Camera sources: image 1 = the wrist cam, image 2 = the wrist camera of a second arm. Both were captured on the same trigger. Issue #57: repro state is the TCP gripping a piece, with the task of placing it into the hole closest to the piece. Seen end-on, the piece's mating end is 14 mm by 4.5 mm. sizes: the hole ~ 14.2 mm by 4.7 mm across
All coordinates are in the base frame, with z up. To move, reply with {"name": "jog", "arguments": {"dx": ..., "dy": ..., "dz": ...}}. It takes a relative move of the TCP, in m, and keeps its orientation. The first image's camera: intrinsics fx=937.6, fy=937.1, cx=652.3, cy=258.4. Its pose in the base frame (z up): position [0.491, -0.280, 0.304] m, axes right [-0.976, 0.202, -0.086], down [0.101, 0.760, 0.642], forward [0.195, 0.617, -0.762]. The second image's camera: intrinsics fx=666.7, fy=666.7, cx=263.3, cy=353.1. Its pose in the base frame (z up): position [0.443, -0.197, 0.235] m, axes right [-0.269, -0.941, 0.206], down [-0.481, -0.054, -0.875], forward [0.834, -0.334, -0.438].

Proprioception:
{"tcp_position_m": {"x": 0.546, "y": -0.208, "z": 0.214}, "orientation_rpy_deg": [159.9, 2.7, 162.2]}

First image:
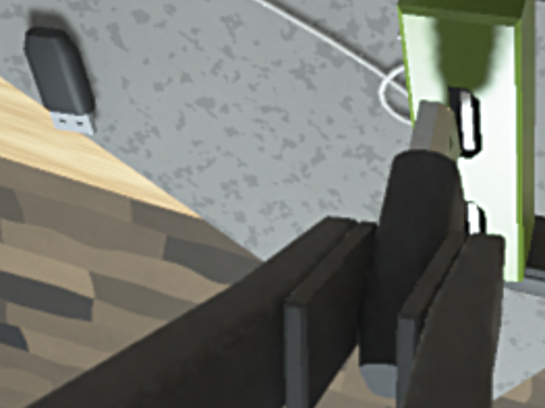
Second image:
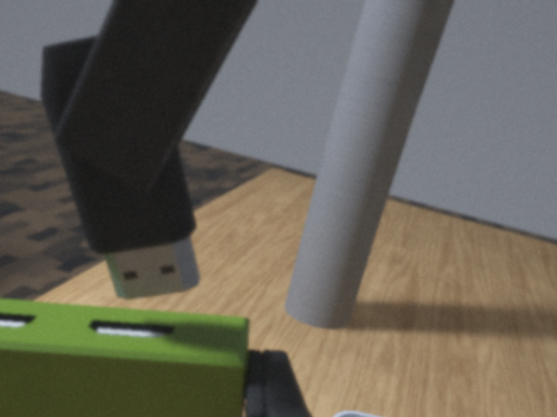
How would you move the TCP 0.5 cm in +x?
{"name": "jog", "arguments": {"dx": 0.005, "dy": 0.000, "dz": 0.000}}
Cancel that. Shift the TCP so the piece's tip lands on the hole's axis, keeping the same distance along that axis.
{"name": "jog", "arguments": {"dx": -0.001, "dy": 0.005, "dz": -0.001}}
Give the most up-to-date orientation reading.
[159.9, 2.7, 162.2]
